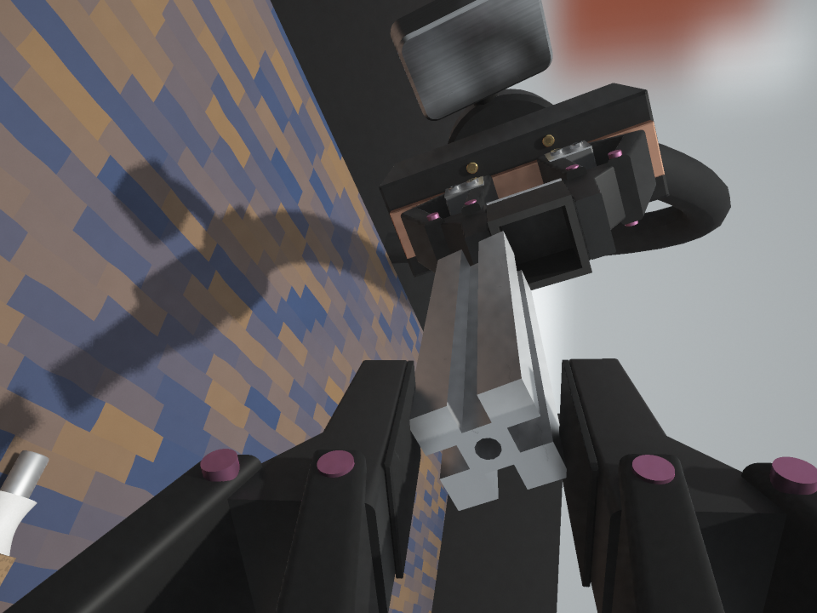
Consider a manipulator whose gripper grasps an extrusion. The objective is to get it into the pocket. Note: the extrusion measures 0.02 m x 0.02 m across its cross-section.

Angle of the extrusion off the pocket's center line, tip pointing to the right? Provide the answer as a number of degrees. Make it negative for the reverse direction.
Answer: 0.0
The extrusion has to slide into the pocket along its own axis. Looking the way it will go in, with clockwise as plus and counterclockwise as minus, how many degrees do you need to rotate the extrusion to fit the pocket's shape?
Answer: +6.6°
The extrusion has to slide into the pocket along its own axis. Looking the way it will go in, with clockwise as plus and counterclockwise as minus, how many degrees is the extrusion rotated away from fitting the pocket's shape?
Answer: -6.6°
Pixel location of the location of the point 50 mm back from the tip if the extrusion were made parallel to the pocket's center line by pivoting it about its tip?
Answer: (486,362)
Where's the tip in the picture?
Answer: (484,276)
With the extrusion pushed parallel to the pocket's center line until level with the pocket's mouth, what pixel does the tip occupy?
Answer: (484,256)
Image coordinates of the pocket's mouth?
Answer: (540,247)
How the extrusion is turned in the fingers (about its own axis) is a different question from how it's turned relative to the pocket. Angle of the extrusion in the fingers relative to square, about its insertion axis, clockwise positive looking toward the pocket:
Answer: -23.3°
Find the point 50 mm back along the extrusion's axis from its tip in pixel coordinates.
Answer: (486,362)
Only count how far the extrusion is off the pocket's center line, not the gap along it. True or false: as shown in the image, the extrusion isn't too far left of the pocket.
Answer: False
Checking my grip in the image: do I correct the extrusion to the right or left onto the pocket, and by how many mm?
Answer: Right, 17.1 mm
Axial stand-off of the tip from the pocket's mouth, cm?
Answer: 1.70 cm
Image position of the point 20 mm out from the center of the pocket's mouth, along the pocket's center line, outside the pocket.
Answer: (547,270)
